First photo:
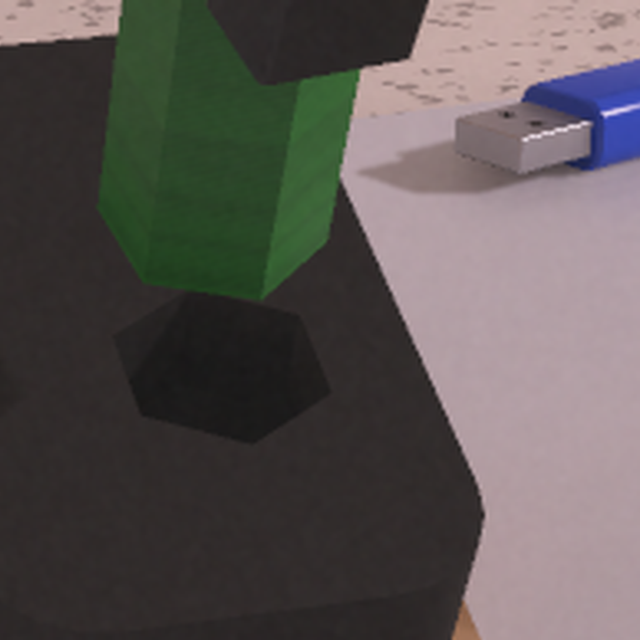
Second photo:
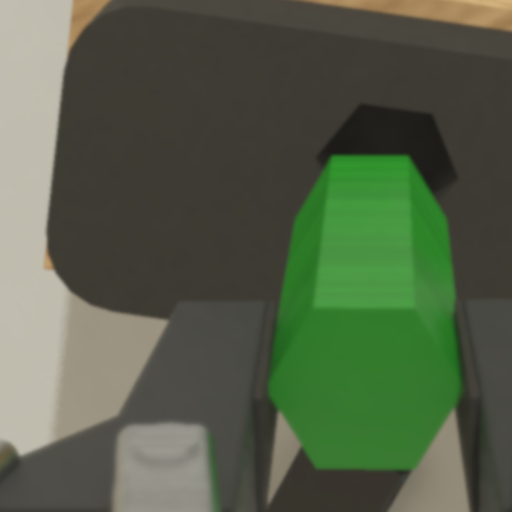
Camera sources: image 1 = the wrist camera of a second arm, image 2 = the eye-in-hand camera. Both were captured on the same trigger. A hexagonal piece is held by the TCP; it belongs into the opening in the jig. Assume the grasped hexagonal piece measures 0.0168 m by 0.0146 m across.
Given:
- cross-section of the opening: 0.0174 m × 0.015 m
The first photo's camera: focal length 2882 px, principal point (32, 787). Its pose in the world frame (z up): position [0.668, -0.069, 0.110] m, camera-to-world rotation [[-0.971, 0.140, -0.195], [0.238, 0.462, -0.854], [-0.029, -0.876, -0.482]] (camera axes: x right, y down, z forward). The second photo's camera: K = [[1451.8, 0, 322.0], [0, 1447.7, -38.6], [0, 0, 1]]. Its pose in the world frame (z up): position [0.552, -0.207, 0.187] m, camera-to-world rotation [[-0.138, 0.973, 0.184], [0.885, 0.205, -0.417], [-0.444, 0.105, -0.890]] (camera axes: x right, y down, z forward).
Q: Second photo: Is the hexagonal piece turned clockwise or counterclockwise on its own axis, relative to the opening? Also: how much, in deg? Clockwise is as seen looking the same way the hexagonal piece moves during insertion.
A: counterclockwise, 9°
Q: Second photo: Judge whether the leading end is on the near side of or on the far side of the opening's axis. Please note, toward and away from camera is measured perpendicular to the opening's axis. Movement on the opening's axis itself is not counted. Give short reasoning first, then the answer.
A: The second photo: leading end at (370, 219), opening at (387, 168)
The first photo: leading end at (212, 225), opening at (221, 364)
Let g be the gap along the axis, d the offset away from the second photo's camera, and s the offset to the right in the second photo
s ≈ -1.8 mm
In the second photo it looks 5.6 mm out along the axis: 0.32 g + 0.95 d + 0.02 s = 5.6
In the first photo it looks 9.8 mm out along the axis: 0.73 g - 0.34 d - 0.6 s = 9.8
Solving: g = 12.7 mm, d = 1.7 mm
Answer: far side
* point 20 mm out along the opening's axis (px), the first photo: (256, 158)
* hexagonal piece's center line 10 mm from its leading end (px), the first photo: (229, 116)
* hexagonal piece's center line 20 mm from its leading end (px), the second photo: (368, 291)
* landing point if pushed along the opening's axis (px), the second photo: (371, 181)
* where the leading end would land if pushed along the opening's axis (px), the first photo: (192, 353)
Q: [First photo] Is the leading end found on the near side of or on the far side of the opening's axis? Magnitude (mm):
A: far side, 0.7 mm
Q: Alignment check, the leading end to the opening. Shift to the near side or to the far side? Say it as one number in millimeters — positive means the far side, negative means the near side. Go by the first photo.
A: -0.7
